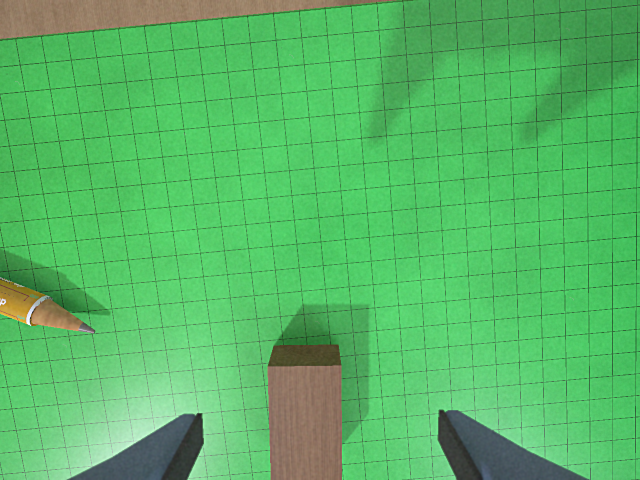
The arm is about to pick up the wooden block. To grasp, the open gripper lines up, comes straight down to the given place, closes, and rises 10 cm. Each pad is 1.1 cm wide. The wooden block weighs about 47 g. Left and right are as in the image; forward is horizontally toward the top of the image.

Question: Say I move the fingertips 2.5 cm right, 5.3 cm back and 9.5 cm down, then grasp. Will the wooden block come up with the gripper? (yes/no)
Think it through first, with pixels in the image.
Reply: Open fingertips: (299, 414) and (427, 412)
Their height above the table: 1.6 cm
Way in: a finger hits the wooden block at (297, 435).
Answer: no

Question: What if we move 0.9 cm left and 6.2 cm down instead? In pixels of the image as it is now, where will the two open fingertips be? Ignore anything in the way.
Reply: (223, 348) and (379, 346)

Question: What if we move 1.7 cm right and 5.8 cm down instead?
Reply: (276, 351) and (435, 349)

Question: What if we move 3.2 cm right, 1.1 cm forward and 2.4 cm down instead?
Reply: (307, 361) and (504, 359)

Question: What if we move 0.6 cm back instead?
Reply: (204, 445) and (436, 442)

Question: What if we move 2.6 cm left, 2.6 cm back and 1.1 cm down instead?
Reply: (140, 478) and (351, 475)

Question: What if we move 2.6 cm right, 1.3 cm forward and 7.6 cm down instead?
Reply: (297, 313) and (442, 312)

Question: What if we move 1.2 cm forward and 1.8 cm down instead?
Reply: (216, 366) and (423, 363)
